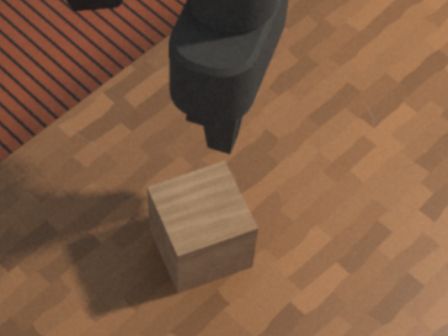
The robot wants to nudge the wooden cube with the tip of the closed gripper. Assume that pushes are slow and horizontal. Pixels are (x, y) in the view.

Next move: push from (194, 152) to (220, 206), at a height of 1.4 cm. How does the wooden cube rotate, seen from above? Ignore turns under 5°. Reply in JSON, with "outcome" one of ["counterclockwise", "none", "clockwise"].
{"outcome": "clockwise"}
